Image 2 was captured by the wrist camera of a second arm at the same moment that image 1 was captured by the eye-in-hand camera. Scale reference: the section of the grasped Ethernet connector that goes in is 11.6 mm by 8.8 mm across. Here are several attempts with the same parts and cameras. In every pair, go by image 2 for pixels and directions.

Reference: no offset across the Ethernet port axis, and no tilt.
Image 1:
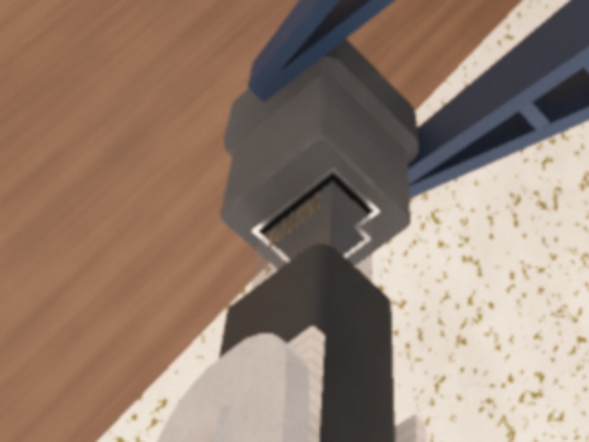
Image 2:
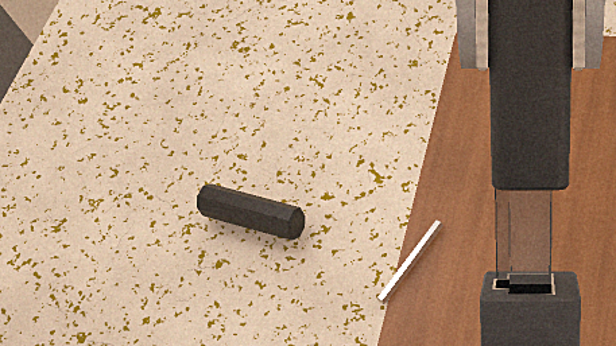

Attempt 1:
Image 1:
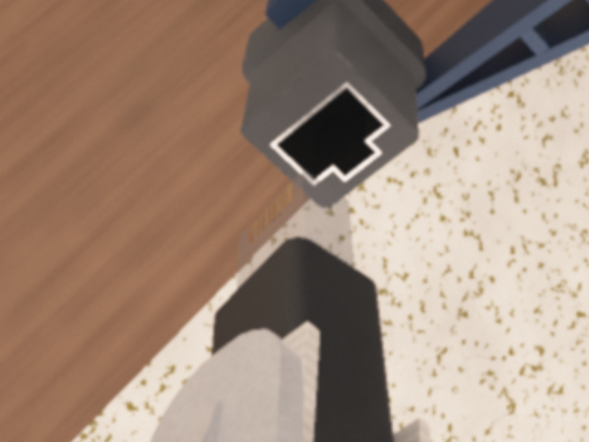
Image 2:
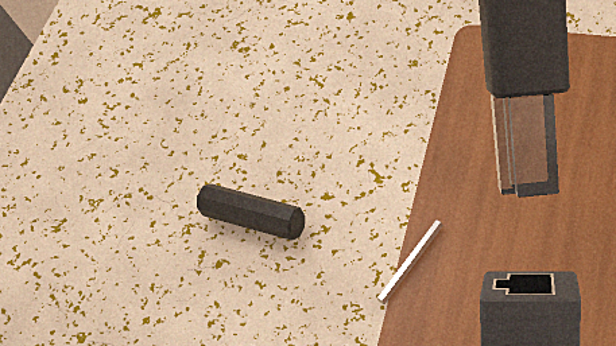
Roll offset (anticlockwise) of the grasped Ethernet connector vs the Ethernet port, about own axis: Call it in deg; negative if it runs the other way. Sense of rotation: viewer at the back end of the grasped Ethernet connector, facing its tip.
+8
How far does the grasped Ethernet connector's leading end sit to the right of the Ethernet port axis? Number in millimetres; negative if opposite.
+0.5
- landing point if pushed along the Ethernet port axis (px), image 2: (533, 276)

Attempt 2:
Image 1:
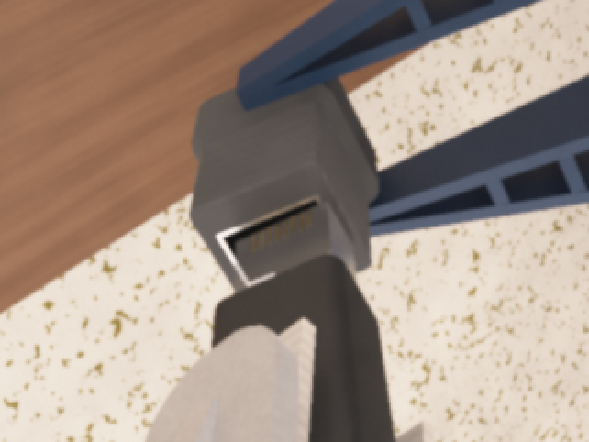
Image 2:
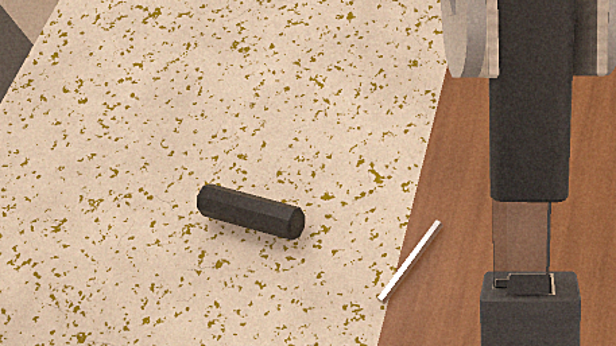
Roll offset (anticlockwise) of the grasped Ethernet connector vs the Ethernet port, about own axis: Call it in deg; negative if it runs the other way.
+1
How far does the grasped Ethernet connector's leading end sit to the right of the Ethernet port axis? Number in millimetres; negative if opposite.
-0.5
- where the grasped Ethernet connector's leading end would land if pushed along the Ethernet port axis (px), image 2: (527, 286)
